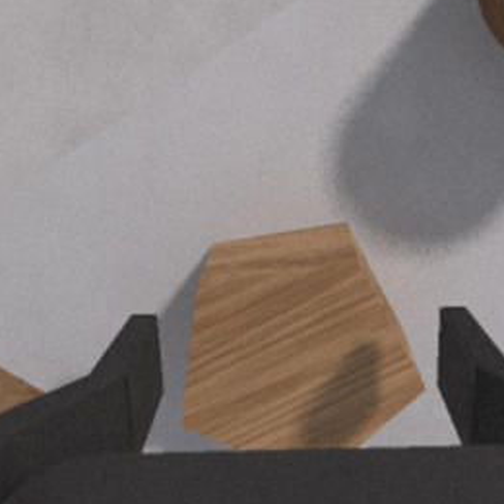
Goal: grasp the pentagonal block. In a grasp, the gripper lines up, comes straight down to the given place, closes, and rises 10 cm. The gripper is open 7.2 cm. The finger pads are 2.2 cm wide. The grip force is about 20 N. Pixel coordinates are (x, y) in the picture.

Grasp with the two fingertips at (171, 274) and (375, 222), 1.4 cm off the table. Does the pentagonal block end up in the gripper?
Yes
